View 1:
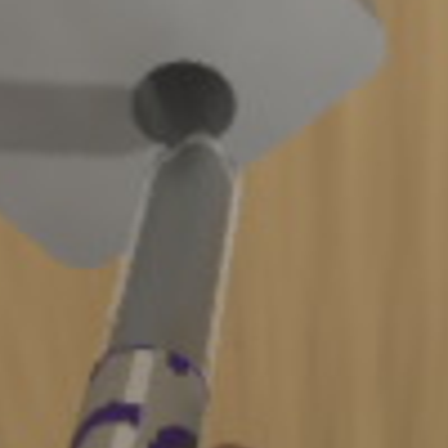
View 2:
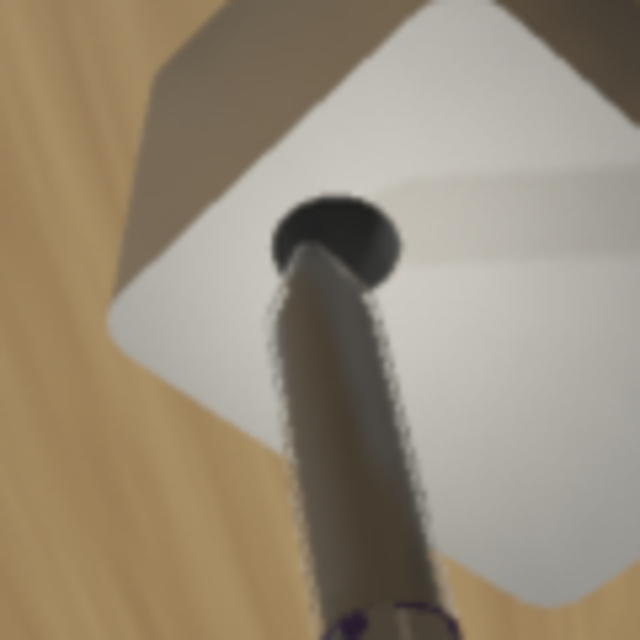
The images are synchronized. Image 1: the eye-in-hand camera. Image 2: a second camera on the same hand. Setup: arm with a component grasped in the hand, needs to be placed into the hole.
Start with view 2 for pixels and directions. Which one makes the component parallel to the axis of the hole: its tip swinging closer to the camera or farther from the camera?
Farther
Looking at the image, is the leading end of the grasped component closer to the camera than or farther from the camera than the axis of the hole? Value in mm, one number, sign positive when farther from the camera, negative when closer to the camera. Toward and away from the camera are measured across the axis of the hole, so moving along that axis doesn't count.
-2.1
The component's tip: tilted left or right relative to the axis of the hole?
Left
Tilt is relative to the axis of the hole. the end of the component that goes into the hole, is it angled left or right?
left
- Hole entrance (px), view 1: x=183, y=106
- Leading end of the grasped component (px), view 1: x=202, y=140
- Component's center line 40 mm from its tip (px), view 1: x=148, y=390
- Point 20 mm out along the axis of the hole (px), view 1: x=182, y=221
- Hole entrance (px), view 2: x=336, y=248
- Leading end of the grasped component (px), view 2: x=310, y=252
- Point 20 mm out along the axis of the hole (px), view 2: x=340, y=402
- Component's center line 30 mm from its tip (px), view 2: x=364, y=527
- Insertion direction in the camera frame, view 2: [-0.10, -0.51, 0.86]
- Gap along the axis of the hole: 3.3 mm
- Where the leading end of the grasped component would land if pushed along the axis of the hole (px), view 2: x=310, y=229
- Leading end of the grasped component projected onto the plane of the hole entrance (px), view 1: x=202, y=123
